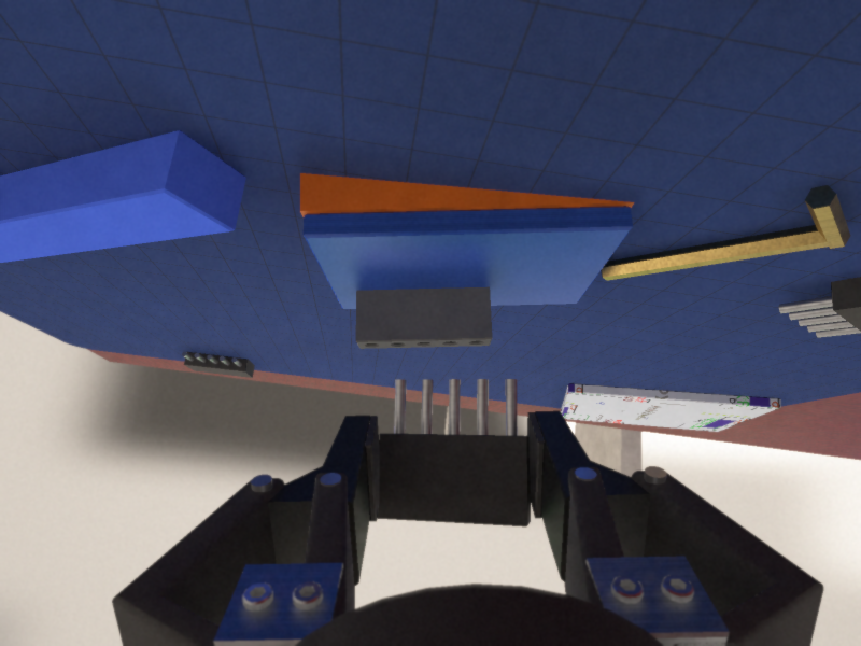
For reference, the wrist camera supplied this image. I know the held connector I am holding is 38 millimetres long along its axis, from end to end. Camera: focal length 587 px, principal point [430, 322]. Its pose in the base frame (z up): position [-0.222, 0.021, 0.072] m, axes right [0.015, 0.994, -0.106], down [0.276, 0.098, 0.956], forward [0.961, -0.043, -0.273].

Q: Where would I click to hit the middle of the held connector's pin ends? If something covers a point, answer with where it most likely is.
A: [454, 379]

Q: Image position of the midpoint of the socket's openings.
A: [424, 344]

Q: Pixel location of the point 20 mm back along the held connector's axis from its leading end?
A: [453, 451]

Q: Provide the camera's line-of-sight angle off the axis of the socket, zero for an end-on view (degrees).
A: 76.0

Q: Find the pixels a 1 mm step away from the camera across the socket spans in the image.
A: 0.8

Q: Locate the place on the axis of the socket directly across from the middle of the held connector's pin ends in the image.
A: [425, 385]

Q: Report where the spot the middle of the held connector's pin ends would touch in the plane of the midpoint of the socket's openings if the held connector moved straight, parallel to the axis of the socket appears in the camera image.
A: [453, 335]

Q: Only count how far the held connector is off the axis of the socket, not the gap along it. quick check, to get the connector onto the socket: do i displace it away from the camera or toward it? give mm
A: away from the camera, 9.0 mm

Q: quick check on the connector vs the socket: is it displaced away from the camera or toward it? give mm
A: toward the camera, 9.0 mm

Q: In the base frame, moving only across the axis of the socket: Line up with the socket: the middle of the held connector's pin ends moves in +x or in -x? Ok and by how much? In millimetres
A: 9.1 mm +x

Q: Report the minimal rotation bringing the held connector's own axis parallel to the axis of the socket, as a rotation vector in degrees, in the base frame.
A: [-2, -4, 1]

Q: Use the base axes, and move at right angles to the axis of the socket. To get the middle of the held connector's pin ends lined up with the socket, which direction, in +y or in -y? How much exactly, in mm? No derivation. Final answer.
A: 8.6 mm -y

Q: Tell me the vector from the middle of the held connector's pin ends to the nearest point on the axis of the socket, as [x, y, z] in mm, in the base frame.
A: [9.1, -8.6, 1.1]

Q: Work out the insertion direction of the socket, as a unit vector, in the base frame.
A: [0.00, -0.13, -0.99]

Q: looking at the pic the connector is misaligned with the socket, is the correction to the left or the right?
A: to the left

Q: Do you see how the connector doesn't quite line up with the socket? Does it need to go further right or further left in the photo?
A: It needs to go further left.

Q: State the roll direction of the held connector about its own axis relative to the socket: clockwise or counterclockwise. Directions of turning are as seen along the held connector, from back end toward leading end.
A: Counterclockwise

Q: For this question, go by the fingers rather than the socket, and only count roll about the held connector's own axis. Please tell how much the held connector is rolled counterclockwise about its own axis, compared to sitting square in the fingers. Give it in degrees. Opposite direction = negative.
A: +13.3

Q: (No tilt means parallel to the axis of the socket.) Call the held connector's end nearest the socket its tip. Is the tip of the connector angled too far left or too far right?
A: Too far right

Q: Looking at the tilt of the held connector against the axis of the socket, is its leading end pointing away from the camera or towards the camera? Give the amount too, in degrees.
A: 4.5° towards

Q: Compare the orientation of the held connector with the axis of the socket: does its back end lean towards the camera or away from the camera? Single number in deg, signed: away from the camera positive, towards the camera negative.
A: +4.5

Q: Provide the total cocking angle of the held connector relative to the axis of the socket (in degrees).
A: 5.1
